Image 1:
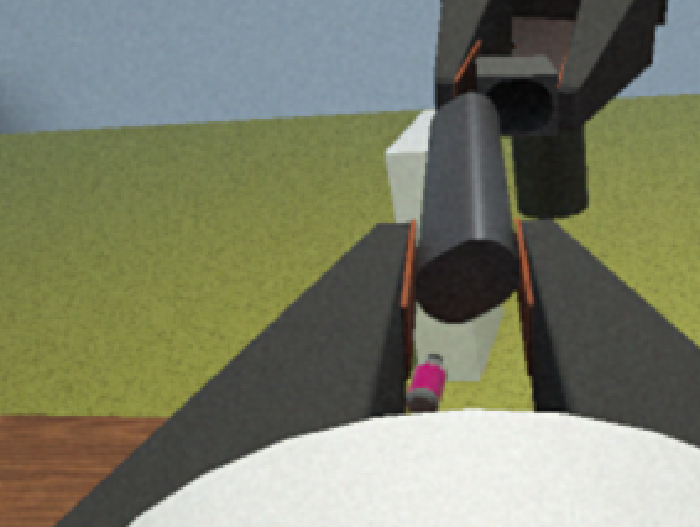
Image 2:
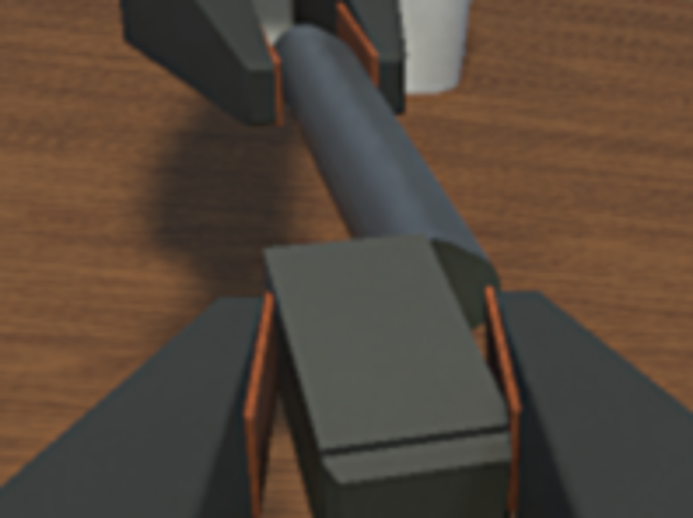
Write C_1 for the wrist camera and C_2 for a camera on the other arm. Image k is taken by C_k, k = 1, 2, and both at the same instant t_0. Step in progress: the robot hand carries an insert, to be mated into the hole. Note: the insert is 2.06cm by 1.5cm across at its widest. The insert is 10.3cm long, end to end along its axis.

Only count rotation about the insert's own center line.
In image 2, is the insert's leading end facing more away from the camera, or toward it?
Toward
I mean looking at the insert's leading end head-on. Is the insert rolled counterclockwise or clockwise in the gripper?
Clockwise
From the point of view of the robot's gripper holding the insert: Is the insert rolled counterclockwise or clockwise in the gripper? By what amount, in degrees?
Counterclockwise, 31 degrees
